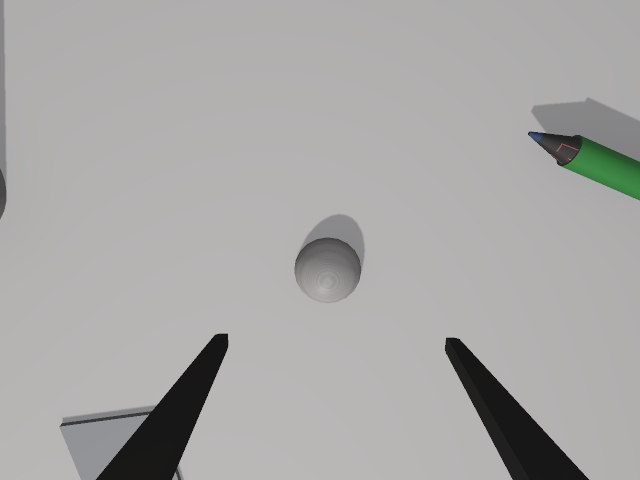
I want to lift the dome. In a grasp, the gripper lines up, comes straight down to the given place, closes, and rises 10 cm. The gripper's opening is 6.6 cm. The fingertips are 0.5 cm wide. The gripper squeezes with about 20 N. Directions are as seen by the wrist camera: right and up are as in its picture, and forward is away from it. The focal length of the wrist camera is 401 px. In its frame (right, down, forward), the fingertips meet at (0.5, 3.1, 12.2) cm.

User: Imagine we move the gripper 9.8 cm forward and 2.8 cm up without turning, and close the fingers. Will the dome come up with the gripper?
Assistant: No

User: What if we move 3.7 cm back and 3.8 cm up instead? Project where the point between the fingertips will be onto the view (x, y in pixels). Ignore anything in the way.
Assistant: (343, 205)

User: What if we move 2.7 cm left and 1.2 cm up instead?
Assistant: (246, 301)

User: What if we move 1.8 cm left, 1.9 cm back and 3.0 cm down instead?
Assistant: (270, 476)

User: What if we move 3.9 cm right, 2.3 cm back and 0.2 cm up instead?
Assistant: (496, 355)

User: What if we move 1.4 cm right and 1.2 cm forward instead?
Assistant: (376, 332)

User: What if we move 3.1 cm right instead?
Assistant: (440, 341)

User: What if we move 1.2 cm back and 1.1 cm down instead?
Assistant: (338, 392)
